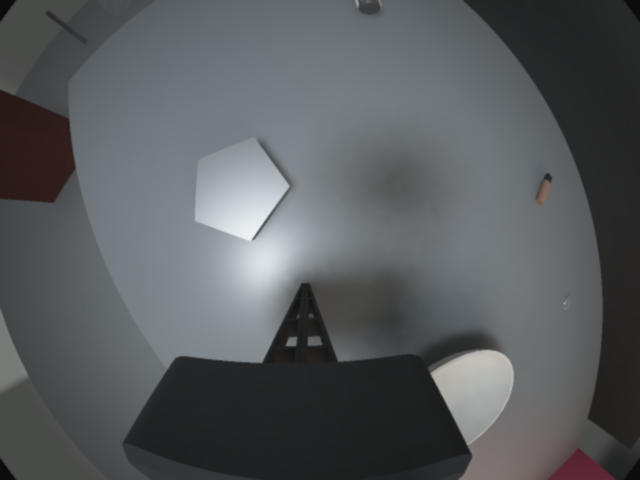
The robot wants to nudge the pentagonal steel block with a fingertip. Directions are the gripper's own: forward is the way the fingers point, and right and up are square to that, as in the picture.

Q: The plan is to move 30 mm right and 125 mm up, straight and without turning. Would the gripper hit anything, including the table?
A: No.

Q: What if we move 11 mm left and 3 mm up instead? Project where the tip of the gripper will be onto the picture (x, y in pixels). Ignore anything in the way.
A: (291, 286)

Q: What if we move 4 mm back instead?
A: (305, 292)
